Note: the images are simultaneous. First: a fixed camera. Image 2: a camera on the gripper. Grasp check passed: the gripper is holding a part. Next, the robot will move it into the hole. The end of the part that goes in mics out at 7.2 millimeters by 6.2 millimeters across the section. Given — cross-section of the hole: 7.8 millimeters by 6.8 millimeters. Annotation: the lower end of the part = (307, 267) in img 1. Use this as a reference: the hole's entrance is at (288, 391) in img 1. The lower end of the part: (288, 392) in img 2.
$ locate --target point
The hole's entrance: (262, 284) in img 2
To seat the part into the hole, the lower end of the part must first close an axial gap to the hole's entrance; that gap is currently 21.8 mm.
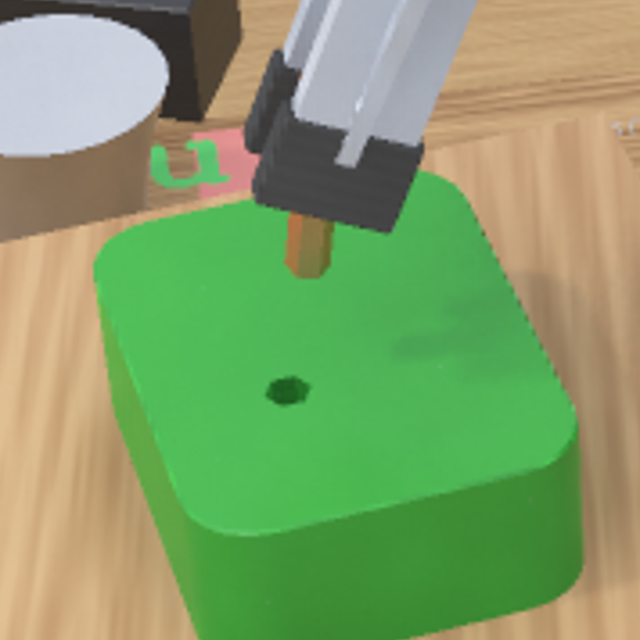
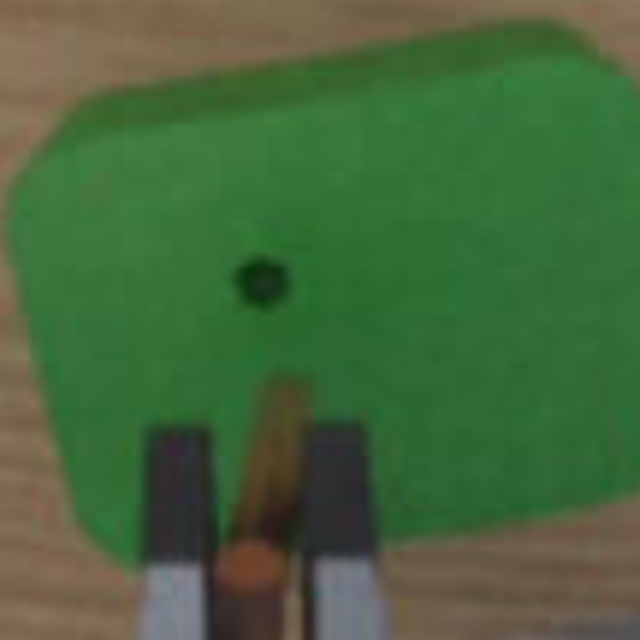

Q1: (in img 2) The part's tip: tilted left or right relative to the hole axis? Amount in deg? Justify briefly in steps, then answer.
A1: Tip at (288, 392)
30 mm back along its center line: (256, 560)
If it were straight, that would be at (281, 526)
The difference has a component of 22.3 px left
At about 10.83 px/mm, that's 22.3 / 10.83 = 2.1 mm
Its tail end leans asin(2.1 / 30) = 4° that way, so its tip points right
Answer: right, 4 degrees
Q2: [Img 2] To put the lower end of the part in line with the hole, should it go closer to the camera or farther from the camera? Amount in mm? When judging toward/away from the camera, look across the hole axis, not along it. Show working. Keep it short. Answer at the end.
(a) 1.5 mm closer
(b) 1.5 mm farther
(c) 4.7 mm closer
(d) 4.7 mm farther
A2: Img 2: tip at (288, 392), hole at (262, 284)
Img 1: tip at (307, 267), hole at (288, 391)
Let g be the gap along the axis, d the offset away from img 2's camera, and s the offset to the right in img 2
s ≈ 4.1 mm
In img 2 it looks 12.1 mm out along the axis: 0.36 g + 0.93 d - 0.03 s = 12.1
In img 1 it looks 19.2 mm out along the axis: 0.77 g - 0.04 d + 0.64 s = 19.2
Solving: g = 21.8 mm, d = 4.7 mm
Answer: c
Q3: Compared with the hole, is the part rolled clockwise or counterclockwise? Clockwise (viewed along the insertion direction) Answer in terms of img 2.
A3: clockwise
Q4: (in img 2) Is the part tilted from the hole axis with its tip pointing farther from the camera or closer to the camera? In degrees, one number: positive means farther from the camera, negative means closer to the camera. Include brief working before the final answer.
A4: If it were straight, the part would be seen about 25° from end-on
It's seen about 34° from end-on
Its tail end leans 34 - 25 = 9° farther from the camera, so its tip points closer to the camera
Answer: -9
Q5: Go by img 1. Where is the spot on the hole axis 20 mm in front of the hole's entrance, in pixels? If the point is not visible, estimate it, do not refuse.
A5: (277, 293)
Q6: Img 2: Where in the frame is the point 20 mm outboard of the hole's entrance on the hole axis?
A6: (255, 345)
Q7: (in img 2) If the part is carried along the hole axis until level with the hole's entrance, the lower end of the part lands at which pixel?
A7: (292, 321)
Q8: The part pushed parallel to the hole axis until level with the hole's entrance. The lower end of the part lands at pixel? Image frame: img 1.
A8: (317, 372)
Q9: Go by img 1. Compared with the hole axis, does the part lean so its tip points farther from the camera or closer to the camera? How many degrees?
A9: farther, 4 degrees
